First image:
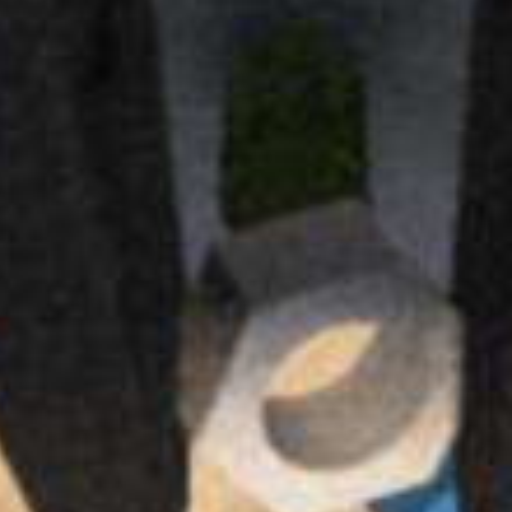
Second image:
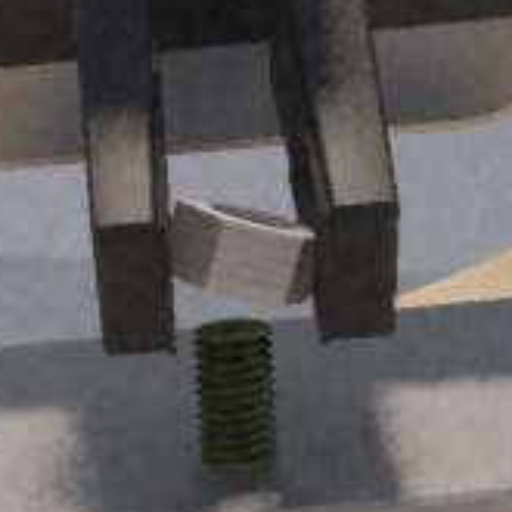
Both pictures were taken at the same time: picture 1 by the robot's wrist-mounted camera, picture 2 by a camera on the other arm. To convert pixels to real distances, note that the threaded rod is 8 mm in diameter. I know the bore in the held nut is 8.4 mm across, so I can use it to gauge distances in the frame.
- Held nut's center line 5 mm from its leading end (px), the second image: x=247, y=235
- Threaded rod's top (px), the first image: x=293, y=208
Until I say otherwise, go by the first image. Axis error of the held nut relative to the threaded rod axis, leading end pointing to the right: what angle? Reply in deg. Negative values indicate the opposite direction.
-19
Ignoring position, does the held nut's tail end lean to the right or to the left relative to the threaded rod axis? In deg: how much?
Right, 19°
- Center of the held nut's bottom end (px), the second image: x=232, y=286
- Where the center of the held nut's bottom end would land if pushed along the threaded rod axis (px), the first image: x=298, y=275
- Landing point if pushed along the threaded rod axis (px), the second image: x=235, y=334
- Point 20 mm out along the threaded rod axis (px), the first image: x=293, y=447
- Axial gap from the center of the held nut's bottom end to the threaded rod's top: 4.7 mm
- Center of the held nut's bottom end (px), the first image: x=298, y=325
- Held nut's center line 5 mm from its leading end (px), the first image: x=333, y=379
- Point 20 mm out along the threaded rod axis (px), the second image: x=220, y=121
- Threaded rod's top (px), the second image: x=231, y=326
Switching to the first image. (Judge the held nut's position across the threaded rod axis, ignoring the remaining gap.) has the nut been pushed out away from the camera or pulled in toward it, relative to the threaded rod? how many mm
pushed out away from the camera, 3.9 mm
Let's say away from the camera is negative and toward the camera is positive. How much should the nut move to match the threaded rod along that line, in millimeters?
+3.9 mm
